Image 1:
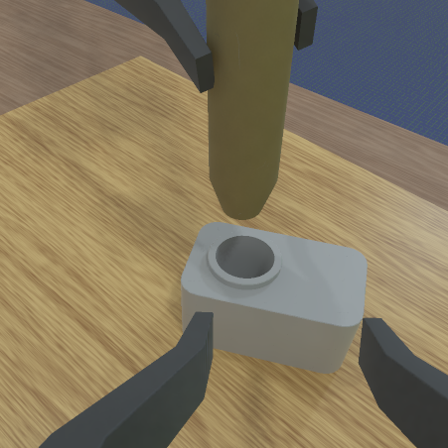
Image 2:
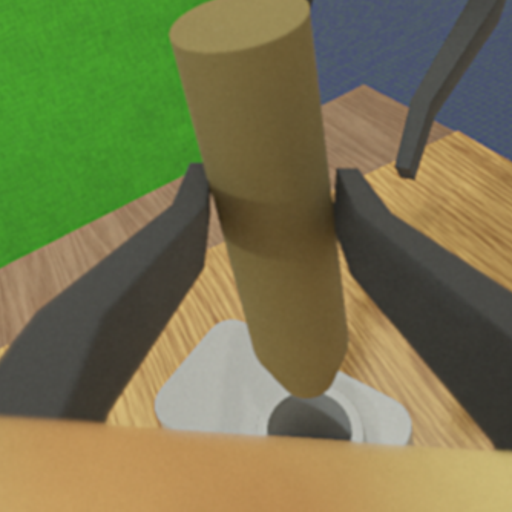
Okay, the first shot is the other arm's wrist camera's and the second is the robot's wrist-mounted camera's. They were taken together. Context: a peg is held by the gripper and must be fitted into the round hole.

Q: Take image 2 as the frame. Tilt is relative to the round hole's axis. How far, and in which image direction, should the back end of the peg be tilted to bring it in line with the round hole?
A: 2° to the left
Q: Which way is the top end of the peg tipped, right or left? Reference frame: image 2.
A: It's tipped right.
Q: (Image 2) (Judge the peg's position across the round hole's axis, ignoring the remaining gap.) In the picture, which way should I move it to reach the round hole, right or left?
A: left
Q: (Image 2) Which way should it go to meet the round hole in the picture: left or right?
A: Left
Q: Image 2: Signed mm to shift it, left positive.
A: 5 mm
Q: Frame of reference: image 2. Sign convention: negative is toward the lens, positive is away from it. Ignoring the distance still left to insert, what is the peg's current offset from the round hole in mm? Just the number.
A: -1
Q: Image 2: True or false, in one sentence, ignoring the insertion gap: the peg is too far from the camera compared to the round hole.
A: False, it is not too far from the camera.
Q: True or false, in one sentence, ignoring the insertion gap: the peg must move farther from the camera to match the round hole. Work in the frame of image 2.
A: True, it must move farther from the camera.
